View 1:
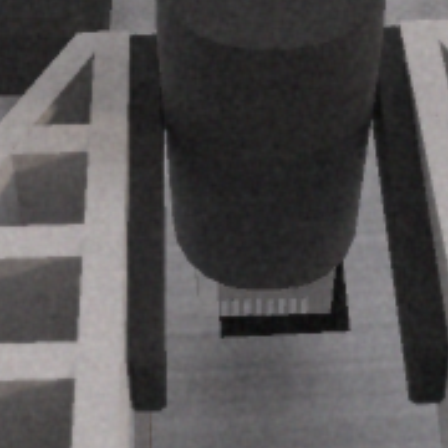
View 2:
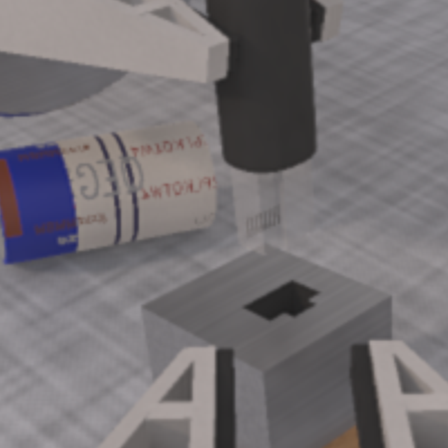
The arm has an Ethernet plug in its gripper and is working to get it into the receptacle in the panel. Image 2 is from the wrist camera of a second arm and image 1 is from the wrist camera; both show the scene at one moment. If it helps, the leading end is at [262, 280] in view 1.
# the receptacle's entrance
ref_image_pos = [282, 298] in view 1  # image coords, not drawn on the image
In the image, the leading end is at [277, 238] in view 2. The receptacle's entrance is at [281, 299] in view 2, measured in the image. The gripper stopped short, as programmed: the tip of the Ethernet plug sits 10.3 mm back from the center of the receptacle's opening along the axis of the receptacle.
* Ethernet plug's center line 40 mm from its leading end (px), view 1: [267, 59]
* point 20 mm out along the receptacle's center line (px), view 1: [287, 210]
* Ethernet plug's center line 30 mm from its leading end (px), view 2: [262, 64]
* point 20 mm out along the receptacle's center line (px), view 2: [272, 193]
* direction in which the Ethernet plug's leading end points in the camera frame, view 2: [0.10, 0.85, 0.51]
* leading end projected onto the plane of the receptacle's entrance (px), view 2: [281, 290]
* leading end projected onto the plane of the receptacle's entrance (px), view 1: [261, 322]
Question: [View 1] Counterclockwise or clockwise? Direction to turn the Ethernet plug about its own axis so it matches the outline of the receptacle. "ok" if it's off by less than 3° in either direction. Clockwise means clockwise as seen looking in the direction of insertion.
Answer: ok
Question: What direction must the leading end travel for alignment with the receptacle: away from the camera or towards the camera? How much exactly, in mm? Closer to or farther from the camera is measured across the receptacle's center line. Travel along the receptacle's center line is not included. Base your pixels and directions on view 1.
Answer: away, 2.5 mm
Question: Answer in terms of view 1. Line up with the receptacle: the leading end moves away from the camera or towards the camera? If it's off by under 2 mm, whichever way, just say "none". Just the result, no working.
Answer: away
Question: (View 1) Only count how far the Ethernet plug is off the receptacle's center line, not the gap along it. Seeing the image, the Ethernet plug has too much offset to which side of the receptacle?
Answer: The left
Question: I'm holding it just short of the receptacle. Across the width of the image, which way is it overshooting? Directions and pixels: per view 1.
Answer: To the left.
